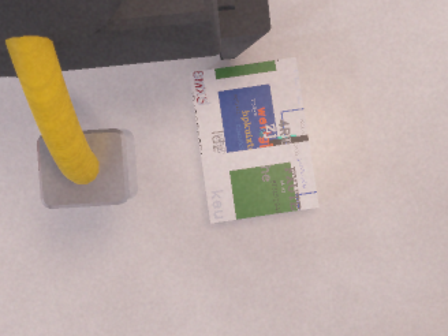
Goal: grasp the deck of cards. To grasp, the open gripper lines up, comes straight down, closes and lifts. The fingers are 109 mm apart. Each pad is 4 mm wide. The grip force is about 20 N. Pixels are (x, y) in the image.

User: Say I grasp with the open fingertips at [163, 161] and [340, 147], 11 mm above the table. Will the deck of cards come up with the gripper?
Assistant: Yes.
